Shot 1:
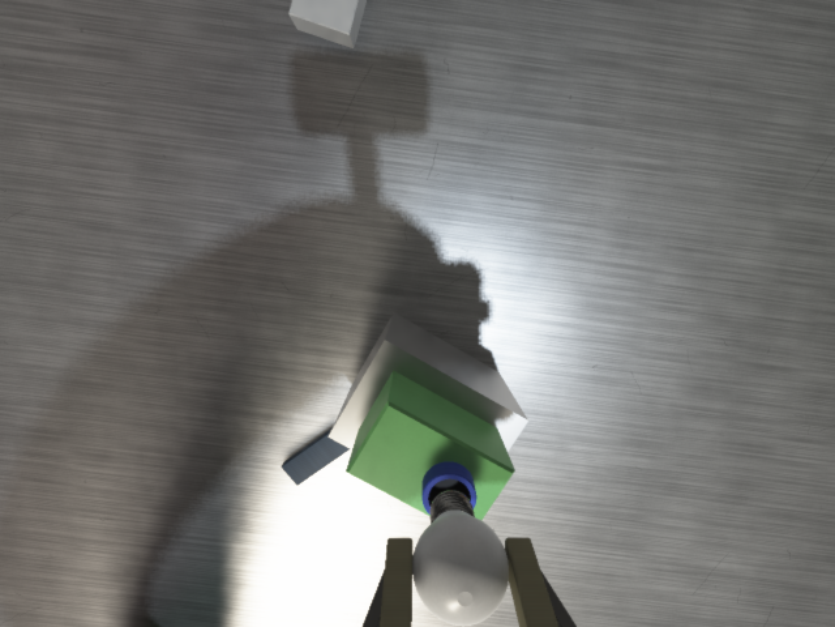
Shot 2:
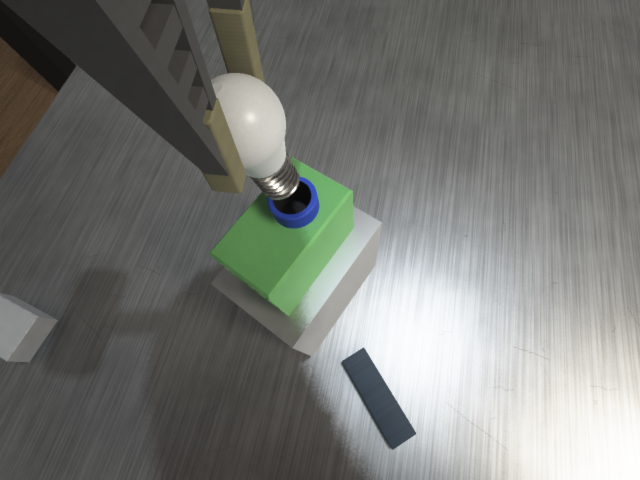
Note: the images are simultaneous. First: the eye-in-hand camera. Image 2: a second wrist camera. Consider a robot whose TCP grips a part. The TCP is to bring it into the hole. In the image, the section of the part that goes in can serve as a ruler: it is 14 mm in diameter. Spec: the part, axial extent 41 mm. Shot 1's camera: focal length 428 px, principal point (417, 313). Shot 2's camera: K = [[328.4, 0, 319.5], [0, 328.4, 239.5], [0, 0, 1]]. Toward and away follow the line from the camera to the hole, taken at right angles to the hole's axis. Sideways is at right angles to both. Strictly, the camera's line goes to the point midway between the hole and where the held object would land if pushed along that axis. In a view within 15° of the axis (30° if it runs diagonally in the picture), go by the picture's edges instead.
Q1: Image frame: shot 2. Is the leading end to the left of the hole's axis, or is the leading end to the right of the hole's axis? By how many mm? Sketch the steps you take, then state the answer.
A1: Leading end at (281, 183), hole at (291, 196)
Gap along the axis ≈ 9.4 mm
Pushed straight in, it lands at (286, 196)
Its miss has a component of 4.9 px left
Scale that way ≈ 2.72 px/mm
Offset = 4.9 / 2.72 = 1.8 mm
=> 1.8 mm left
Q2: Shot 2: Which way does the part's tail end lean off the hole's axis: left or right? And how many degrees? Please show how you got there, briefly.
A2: Leading end at (281, 183)
30 mm back along its center line: (238, 121)
If it were straight, that would be at (255, 120)
The difference has a component of 16.5 px left
At about 3.87 px/mm, that's 16.5 / 3.87 = 4.3 mm
Its tail end leans asin(4.3 / 30) = 8° that way, so its leading end points right
=> 8° left
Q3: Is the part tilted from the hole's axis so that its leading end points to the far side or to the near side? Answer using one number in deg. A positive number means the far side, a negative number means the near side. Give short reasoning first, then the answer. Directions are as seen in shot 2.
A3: Leading end at (281, 183)
30 mm back along its center line: (238, 121)
If it were straight, that would be at (255, 120)
The difference has a component of 6.0 px to the far side
At about 2.92 px/mm, that's 6.0 / 2.92 = 2.1 mm
Its tail end leans asin(2.1 / 30) = 4° that way, so its leading end points to the near side
=> -4
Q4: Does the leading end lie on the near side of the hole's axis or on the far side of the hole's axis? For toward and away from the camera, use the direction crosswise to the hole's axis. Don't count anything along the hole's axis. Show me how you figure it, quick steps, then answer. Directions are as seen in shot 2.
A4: Shot 2: leading end at (281, 183), hole at (291, 196)
Shot 1: leading end at (451, 510), hole at (449, 498)
Let g be the gap along the axis, d the offset away from shot 2's camera, and s the offset to the right in shot 2
s ≈ -1.8 mm
In shot 2 it looks 5.6 mm out along the axis: 0.53 g + 0.85 d + 0.01 s = 5.6
In shot 1 it looks 3.6 mm out along the axis: 0.55 g - 0.28 d + 0.79 s = 3.6
Solving: g = 9.5 mm, d = 0.7 mm
=> Far side
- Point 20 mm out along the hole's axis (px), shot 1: (454, 539)
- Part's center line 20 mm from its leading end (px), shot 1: (456, 546)
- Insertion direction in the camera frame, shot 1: [0.00, -0.17, 0.98]
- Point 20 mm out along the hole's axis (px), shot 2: (279, 164)
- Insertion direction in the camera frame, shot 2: [0.11, 0.38, 0.92]
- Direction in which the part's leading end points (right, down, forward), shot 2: [0.26, 0.38, 0.89]
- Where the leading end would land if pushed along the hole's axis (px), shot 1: (449, 493)
